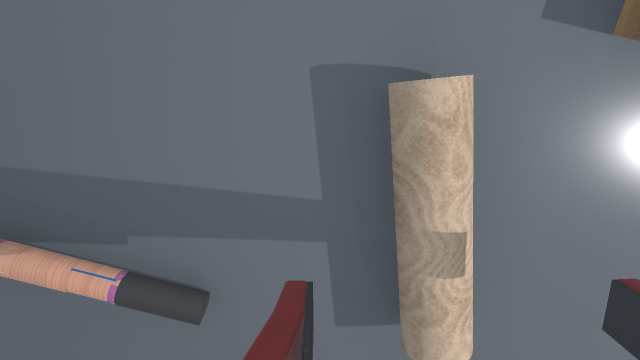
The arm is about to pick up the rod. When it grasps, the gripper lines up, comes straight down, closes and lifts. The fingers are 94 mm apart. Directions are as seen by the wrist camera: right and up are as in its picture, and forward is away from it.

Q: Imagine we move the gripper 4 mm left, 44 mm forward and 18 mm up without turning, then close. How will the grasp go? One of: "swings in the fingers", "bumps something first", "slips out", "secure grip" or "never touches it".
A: secure grip

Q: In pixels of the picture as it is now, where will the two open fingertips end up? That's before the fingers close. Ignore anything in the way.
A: (307, 230) and (518, 228)

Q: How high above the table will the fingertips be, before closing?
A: 15 mm
